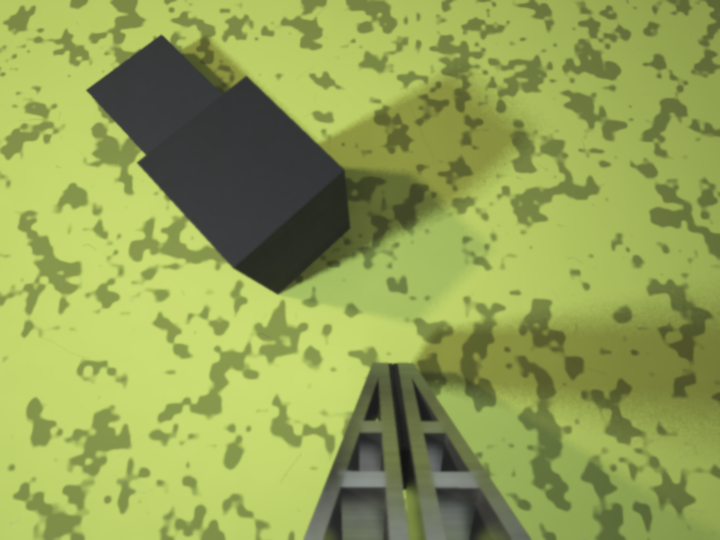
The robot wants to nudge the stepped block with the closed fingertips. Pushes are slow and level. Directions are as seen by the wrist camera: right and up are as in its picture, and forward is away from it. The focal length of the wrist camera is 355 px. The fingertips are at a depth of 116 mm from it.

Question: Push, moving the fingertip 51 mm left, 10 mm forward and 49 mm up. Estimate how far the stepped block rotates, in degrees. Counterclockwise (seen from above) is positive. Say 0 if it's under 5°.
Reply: -12

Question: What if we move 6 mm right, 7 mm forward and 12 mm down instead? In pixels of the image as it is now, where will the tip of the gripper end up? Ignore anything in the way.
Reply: (405, 407)

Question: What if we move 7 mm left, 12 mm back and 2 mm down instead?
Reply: (371, 400)

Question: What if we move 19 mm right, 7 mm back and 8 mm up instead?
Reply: (455, 363)

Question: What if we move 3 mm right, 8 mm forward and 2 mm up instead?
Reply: (397, 369)
